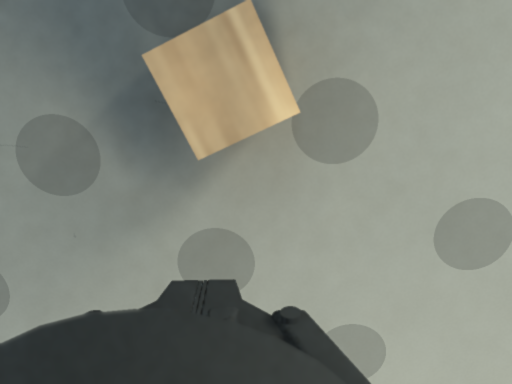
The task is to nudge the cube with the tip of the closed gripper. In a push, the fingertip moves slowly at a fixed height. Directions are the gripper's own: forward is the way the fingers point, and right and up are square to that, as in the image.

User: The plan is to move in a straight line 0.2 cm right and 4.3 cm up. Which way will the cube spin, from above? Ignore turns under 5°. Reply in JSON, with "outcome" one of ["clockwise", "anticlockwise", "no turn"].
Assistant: {"outcome": "clockwise"}
